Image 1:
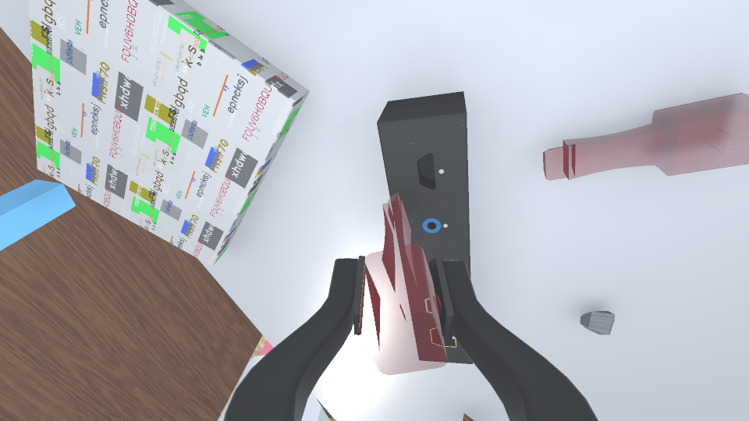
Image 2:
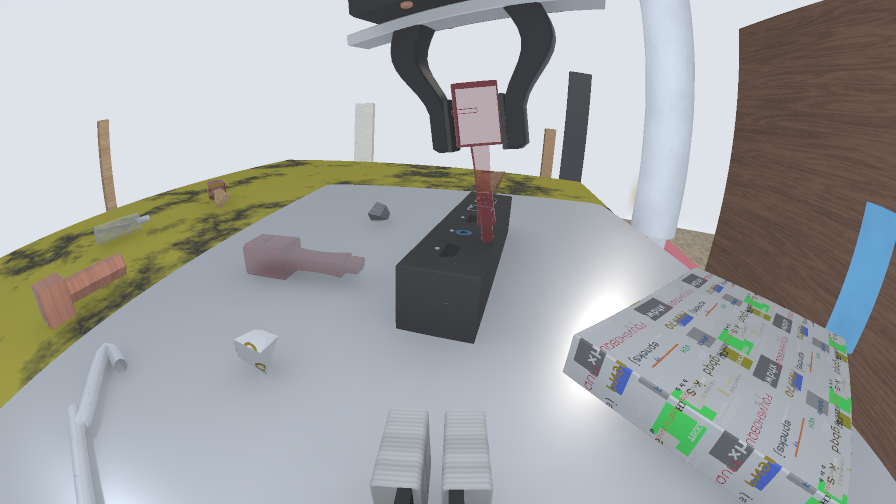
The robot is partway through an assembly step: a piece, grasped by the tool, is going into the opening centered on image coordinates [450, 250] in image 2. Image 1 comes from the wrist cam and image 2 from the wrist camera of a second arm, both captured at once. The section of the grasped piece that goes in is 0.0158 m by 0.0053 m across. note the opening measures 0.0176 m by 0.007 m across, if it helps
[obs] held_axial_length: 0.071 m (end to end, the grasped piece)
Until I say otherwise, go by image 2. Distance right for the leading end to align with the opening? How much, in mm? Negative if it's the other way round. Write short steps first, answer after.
Leading end at (487, 237), opening at (450, 250)
Gap along the axis ≈ 3.7 mm
Pushed straight in, it lands at (487, 244)
Its miss has a component of 35.7 px right
Scale that way ≈ 2.16 px/mm
Offset = 35.7 / 2.16 = 16.5 mm
Final answer: -16.5
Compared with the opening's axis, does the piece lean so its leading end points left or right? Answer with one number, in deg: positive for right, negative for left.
+9
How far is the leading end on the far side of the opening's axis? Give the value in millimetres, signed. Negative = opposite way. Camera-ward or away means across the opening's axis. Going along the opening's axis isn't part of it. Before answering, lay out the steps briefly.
Image 2: leading end at (487, 237), opening at (450, 250)
Image 1: leading end at (396, 206), opening at (426, 172)
Let g be the gap along the axis, d the offset away from image 2's camera, and s the offset to the right in image 2
s ≈ 16.5 mm
In image 2 it looks 7.4 mm out along the axis: 0.93 g + 0.36 d - 0.02 s = 7.4
In image 1 it looks 16.7 mm out along the axis: 0.47 g + 0.83 d + 0.3 s = 16.7
Solving: g = 3.6 mm, d = 12.1 mm
Final answer: +12.1
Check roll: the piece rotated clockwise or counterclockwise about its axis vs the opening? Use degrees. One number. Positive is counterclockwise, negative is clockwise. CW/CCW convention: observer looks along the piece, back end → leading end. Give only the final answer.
+8
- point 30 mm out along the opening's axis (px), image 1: (421, 212)
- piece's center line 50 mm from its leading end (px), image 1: (401, 287)
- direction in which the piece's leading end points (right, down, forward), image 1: [0.03, -0.53, 0.85]
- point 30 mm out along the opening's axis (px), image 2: (455, 184)
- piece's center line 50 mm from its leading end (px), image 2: (479, 131)
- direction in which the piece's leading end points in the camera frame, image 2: [0.10, 0.93, 0.34]
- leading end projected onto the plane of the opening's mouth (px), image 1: (397, 202)
